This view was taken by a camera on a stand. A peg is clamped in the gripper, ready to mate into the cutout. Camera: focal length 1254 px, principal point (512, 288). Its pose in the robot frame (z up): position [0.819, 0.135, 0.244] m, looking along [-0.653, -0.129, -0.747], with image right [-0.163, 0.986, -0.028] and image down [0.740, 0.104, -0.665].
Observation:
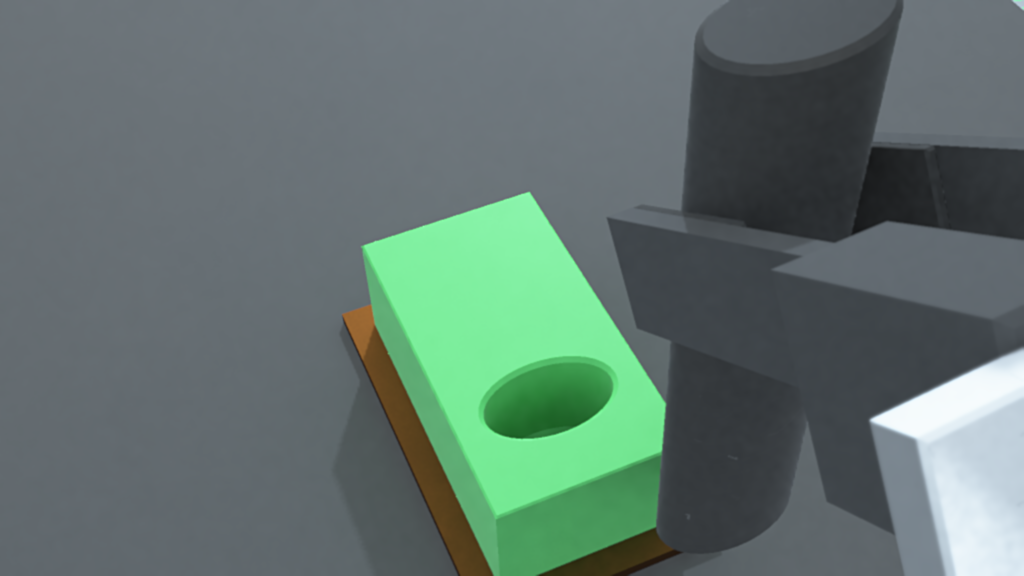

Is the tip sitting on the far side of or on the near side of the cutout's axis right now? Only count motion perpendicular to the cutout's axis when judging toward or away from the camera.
Near side
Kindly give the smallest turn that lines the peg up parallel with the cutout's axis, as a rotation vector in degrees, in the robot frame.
[-1, -1, 0]
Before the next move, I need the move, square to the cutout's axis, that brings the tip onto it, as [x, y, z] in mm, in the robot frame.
[-23.1, -37.4, 0.0]
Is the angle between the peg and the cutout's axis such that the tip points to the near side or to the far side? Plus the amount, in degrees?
Far side, 1.1°
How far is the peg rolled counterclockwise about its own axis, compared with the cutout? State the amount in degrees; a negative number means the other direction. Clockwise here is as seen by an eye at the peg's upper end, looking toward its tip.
4.2
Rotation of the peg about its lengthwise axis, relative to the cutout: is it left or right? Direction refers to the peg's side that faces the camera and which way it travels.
Right
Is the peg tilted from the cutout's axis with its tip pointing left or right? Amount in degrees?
Right, 0.9°
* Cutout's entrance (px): (548, 396)
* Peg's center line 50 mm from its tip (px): (748, 349)
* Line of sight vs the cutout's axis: 36.7°
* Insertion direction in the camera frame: [0.03, 0.66, 0.75]
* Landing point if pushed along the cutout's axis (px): (722, 513)
